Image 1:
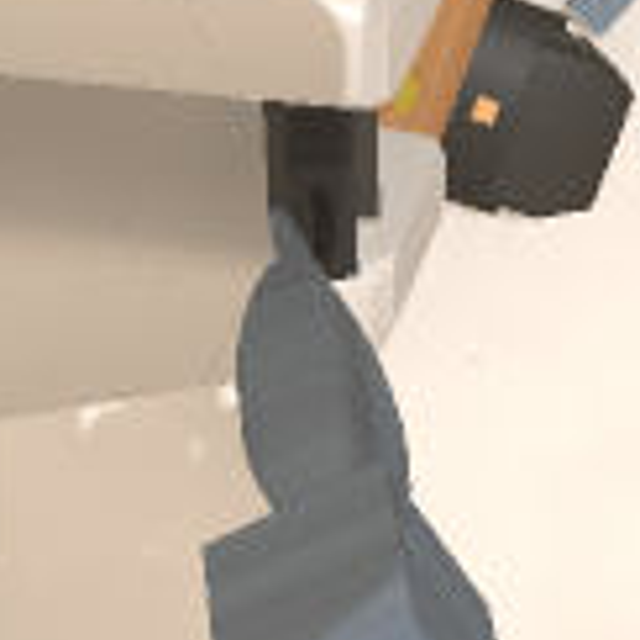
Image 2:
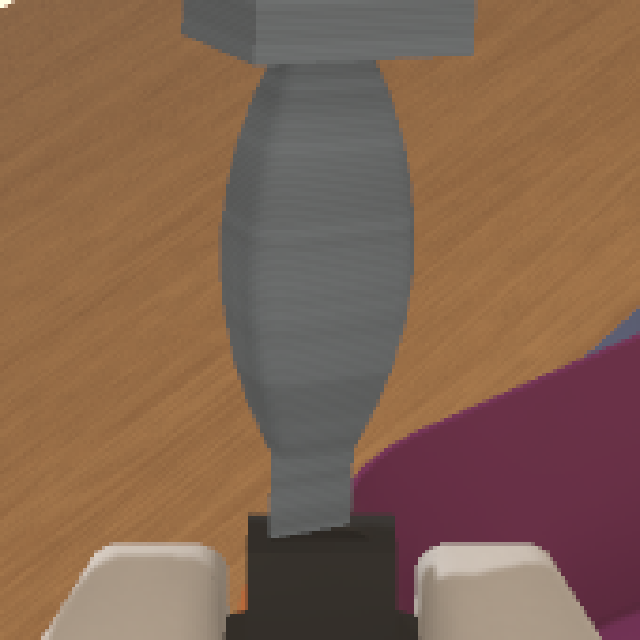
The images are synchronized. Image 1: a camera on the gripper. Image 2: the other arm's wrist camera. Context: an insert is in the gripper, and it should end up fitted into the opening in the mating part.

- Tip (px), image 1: (291, 229)
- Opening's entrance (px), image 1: (323, 224)
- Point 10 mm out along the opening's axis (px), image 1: (324, 333)
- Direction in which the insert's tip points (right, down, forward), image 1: [-0.16, -0.56, 0.82]
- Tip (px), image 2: (307, 529)
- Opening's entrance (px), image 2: (321, 533)
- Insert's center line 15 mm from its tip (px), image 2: (316, 268)
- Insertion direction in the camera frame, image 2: [0.00, 0.96, 0.27]
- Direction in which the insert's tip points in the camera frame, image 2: [-0.03, 0.99, 0.16]
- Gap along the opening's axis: 1.4 mm
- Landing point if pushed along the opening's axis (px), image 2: (307, 551)
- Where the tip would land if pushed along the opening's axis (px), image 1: (291, 215)
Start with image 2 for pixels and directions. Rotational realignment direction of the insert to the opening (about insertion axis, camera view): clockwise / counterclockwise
clockwise
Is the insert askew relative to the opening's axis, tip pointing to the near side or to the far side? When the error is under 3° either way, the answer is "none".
Near side
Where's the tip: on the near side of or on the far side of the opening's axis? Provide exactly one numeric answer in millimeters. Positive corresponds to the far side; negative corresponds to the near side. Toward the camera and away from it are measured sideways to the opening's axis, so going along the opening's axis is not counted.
-1.9
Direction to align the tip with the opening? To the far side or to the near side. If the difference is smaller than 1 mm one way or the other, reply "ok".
Far side
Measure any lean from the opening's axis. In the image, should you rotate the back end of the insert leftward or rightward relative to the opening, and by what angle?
Leftward, 2°
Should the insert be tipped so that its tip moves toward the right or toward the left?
Its tip should move toward the right.
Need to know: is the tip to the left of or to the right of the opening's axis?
Left
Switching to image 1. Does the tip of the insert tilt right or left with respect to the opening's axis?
Left
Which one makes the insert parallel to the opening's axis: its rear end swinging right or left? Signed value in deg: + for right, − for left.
-6
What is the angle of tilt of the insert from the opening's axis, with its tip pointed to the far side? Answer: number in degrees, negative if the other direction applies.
-2
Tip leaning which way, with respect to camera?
Toward the camera.
